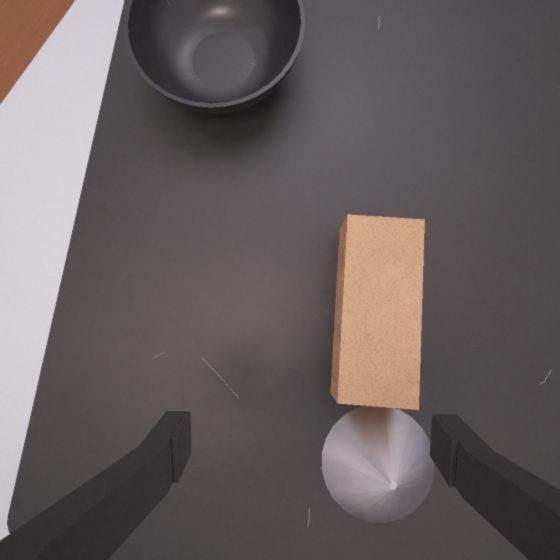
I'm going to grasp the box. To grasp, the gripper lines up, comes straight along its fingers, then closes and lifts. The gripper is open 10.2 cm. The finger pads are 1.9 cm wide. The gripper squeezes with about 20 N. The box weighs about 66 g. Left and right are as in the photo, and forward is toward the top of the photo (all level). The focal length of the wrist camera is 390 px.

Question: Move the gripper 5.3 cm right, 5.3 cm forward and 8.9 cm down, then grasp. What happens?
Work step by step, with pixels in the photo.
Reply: Open fingertips: (304, 314) and (458, 315)
Their height above the table: 3.7 cm
Way in: clear.
The fingers overlap it by 0.7 cm from their tips.
Width at the pads: 5.2 cm
Once gripped, the pads press on it head-on.
Weight: about 66 g
Center of mass: (375, 310)
The pads can hold that.
Answer: It's held firmly, and lifts cleanly.
